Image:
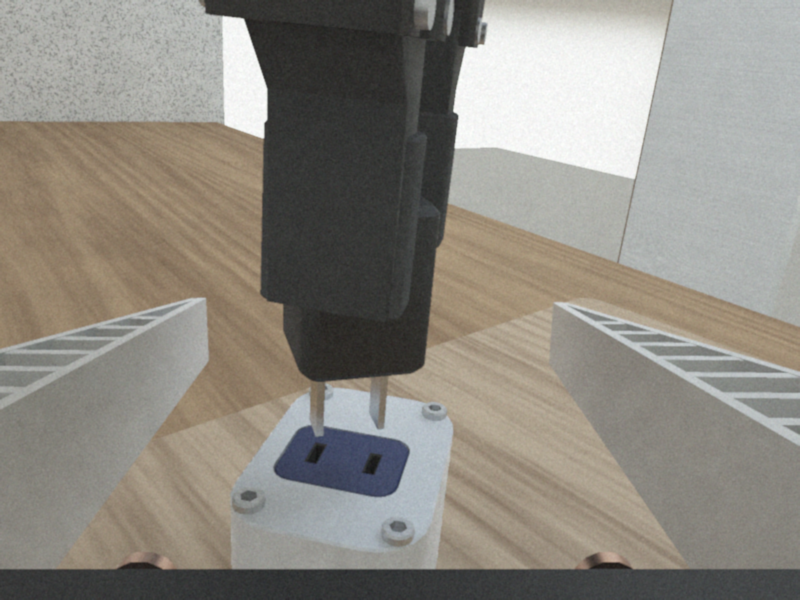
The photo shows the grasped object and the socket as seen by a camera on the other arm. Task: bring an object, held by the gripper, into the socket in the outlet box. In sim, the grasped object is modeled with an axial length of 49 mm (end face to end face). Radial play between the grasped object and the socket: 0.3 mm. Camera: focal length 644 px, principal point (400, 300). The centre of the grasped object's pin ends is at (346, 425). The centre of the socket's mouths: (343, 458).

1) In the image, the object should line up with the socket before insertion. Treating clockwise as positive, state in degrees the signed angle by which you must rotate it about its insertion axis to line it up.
+30.4°

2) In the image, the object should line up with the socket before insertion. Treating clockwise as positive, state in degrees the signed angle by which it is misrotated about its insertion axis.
-30.4°

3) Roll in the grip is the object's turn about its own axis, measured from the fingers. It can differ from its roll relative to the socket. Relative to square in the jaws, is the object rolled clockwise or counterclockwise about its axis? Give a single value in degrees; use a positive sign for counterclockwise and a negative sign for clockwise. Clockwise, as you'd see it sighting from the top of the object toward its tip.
30.4

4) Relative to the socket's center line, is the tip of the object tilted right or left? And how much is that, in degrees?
0.0°

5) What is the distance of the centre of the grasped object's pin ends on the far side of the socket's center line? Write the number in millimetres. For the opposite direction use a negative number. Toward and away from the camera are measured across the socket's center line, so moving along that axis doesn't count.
-4

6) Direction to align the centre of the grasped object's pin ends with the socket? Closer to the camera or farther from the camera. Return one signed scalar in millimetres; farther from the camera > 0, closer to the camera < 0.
4
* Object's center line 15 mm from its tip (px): (350, 360)
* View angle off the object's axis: 57.5°
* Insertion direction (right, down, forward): [-0.08, 0.93, 0.36]
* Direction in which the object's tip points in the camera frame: [-0.08, 0.93, 0.36]
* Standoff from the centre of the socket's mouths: 10 mm
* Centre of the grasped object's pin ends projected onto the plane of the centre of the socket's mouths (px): (344, 468)
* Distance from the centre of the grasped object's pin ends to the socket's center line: 4 mm
